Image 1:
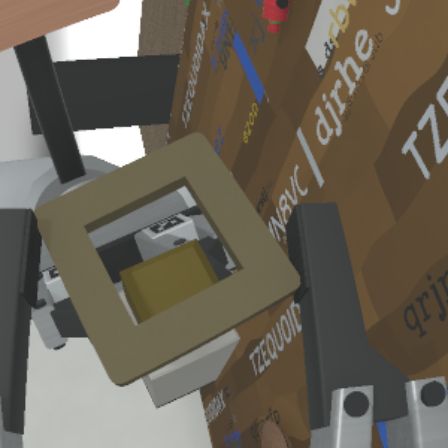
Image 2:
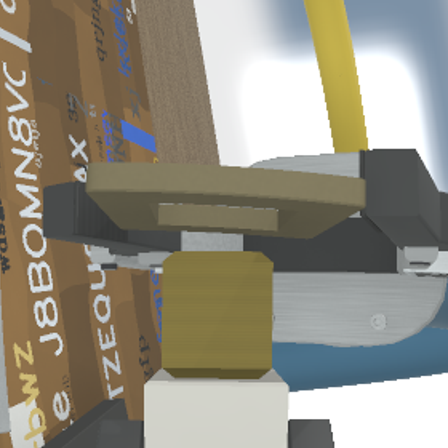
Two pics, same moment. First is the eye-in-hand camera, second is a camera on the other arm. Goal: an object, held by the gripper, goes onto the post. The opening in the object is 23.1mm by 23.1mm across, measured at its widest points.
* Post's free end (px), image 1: (176, 288)
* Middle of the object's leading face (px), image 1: (162, 254)
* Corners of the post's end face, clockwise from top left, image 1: (130, 273), (192, 246), (223, 304), (159, 333)
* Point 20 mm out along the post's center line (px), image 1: (178, 251)
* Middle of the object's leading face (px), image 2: (220, 217)
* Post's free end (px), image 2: (218, 255)
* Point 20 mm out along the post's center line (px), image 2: (218, 150)
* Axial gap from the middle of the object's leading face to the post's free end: 6.0 mm
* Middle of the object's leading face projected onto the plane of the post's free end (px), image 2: (220, 251)
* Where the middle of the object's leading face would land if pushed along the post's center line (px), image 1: (162, 265)
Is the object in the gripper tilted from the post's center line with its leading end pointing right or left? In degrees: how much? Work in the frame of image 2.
2 degrees left
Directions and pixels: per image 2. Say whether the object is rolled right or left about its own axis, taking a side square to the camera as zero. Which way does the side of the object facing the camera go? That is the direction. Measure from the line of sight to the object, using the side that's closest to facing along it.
Right
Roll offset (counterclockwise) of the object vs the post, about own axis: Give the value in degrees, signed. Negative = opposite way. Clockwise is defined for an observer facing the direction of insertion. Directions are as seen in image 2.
3
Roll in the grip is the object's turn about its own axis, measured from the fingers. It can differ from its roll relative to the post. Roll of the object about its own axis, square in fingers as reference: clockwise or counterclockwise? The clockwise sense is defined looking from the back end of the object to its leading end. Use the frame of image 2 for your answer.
Counterclockwise
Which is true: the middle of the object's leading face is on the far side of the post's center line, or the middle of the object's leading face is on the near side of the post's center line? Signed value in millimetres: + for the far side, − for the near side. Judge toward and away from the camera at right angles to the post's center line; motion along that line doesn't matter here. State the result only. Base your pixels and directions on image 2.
-5.9
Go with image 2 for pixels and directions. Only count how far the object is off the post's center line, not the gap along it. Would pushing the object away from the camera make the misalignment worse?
No
